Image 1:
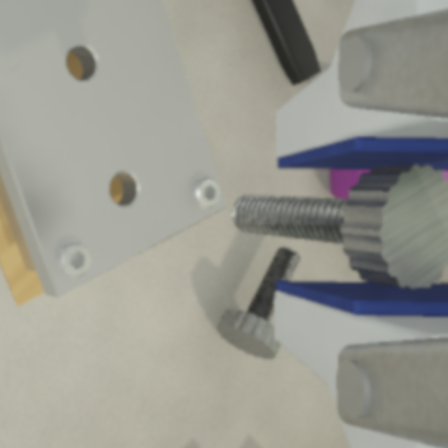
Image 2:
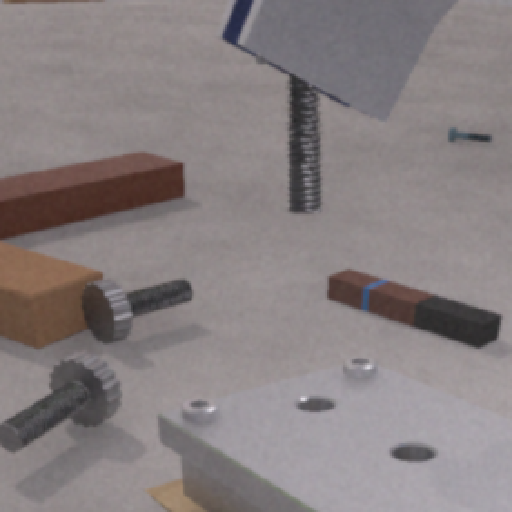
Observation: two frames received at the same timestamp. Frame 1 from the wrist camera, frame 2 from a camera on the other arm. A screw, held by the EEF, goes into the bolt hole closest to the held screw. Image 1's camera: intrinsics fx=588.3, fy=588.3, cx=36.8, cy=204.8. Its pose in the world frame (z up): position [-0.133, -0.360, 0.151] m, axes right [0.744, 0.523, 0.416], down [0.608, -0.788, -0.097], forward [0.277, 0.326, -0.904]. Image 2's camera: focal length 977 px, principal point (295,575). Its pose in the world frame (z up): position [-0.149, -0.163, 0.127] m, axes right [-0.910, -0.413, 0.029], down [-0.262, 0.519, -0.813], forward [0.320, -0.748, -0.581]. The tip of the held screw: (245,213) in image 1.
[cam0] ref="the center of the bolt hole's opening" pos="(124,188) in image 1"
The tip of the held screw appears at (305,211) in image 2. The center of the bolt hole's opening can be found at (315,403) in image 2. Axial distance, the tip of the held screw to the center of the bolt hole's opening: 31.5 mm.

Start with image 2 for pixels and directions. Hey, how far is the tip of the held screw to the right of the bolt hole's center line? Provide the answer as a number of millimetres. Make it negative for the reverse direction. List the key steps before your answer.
Tip at (305,211), bolt hole at (315,403)
Gap along the axis ≈ 31.5 mm
Pushed straight in, it lands at (308,394)
Its miss has a component of 7.3 px to the left
Scale that way ≈ 5.59 px/mm
Offset = 7.3 / 5.59 = 1.3 mm
So: -1.3
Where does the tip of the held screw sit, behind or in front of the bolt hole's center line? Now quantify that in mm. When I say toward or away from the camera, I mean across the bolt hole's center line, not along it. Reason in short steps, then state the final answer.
Image 2: tip at (305,211), bolt hole at (315,403)
Image 1: tip at (245,213), bolt hole at (124,188)
Let g be the gap along the axis, d the offset away from image 2's camera, and s the offset to the right in image 2
s ≈ -1.3 mm
In image 2 it looks 31.1 mm out along the axis: 0.93 g + 0.36 d = 31.1
In image 1 it looks 5.0 mm across the axis (down is positive): 0.95 d - 0.31 s = 5.0
Solving: g = 31.6 mm, d = 4.8 mm
So: 4.8 mm behind
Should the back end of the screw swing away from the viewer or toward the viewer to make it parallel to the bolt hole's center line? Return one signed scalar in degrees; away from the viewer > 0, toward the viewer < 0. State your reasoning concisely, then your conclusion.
If it were straight, the screw would be seen about 79° from end-on
It's seen about 83° from end-on
Its back end leans 83 - 79 = 4° away from the viewer, so its tip points toward the viewer
So: -4
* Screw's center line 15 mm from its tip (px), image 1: (332,220)
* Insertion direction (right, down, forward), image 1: [-0.45, 0.01, 0.89]
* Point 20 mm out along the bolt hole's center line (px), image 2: (314,290)
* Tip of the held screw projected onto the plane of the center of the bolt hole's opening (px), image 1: (125,213)
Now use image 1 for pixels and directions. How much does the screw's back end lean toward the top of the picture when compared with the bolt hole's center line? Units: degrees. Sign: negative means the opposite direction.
-4
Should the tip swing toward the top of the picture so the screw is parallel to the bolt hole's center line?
No
